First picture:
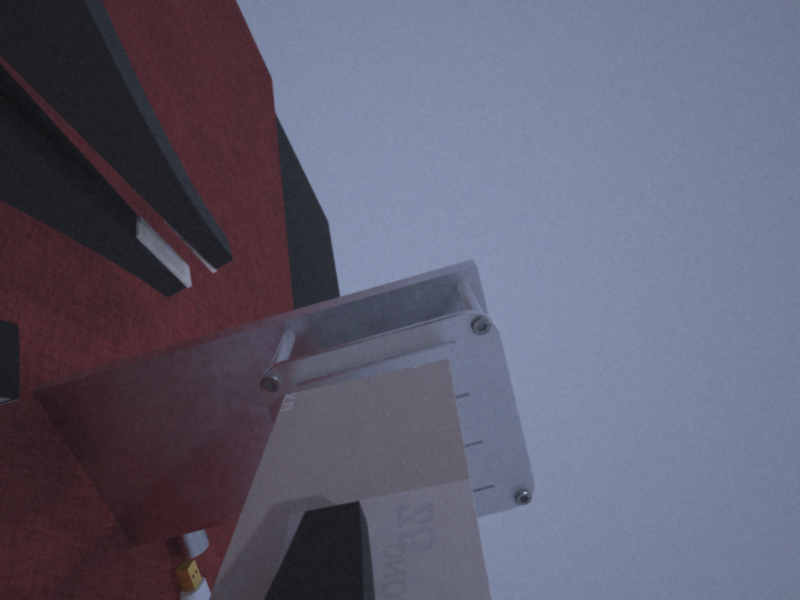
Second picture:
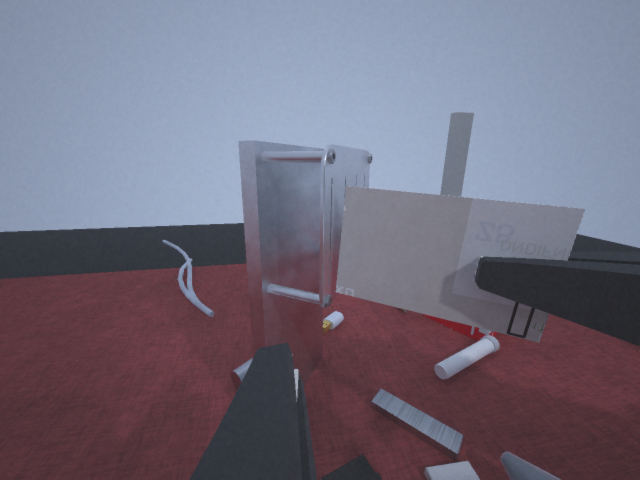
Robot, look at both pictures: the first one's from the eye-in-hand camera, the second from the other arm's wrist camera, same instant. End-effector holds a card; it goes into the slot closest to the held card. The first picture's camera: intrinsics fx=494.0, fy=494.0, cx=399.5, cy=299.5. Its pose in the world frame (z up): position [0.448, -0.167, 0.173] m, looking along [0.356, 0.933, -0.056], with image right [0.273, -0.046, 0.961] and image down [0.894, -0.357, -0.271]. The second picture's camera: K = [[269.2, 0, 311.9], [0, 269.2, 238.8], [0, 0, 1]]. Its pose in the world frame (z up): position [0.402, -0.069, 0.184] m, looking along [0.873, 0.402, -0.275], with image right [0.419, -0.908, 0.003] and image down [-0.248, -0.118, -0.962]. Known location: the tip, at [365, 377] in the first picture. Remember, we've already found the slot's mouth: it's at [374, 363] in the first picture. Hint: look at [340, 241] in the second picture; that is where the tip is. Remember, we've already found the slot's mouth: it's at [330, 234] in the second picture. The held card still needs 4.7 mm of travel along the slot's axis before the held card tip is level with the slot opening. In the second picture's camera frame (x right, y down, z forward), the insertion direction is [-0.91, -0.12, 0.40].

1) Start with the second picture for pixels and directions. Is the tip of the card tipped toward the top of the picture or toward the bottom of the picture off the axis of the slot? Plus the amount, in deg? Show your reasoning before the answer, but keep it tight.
Tip at [340, 241]
50 mm back along its center line: [453, 261]
If it were straight, that would be at [455, 256]
The difference has a component of 5.4 px toward the bottom of the picture
At about 2.39 px/mm, that's 5.4 / 2.39 = 2.3 mm
Its tail end leans asin(2.3 / 50) = 3° that way, so its tip points toward the top of the picture
Answer: up, 3 degrees
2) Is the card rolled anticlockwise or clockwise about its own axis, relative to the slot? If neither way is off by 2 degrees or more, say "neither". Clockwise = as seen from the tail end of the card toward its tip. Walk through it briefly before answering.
Across its tip, its midline runs from [336, 289] to [345, 188]
Matched to the slot, that would run from [336, 288] to [345, 189]
So it's rolled about 1° clockwise
Answer: neither
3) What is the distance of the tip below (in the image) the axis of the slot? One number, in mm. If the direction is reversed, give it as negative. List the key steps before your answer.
Tip at [340, 241], slot at [330, 234]
Gap along the axis ≈ 4.7 mm
Pushed straight in, it lands at [331, 240]
Its miss has a component of 5.5 px toward the bottom of the picture
Scale that way ≈ 2.03 px/mm
Offset = 5.5 / 2.03 = 2.7 mm
Answer: +2.7
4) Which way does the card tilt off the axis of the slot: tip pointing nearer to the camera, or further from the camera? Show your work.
If it were straight, the card would be seen about 72° from end-on
It's seen about 75° from end-on
Its tail end leans 75 - 72 = 3° further from the camera, so its tip points nearer to the camera
Answer: nearer
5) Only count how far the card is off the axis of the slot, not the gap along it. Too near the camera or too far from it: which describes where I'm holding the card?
Too far from it.
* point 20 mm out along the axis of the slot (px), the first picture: [374, 396]
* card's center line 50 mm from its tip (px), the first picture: [351, 497]
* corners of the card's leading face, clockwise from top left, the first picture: [289, 393], [444, 359], [444, 361], [290, 395]
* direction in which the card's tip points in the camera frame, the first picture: [0.00, -0.40, 0.92]
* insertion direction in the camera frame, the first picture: [-0.05, -0.36, 0.93]
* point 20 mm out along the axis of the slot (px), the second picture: [371, 239]
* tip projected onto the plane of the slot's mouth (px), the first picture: [366, 370]
